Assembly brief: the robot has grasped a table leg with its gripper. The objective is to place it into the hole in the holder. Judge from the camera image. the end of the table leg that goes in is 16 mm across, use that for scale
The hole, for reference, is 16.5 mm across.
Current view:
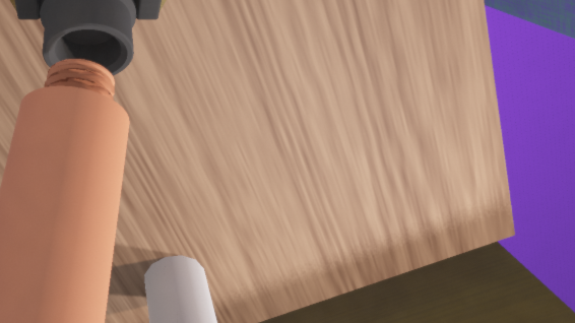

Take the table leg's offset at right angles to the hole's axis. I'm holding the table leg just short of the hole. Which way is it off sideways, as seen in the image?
Left.
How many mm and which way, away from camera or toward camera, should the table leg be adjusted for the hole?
2.6 mm away from the camera.
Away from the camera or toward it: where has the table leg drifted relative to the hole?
Toward it
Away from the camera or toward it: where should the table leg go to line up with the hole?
Away from it
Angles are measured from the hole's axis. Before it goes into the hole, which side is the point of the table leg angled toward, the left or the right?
It's angled toward the right.
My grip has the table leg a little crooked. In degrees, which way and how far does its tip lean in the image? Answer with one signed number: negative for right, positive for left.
-8.1°
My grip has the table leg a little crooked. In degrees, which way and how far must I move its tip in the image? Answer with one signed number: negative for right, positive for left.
8.1°
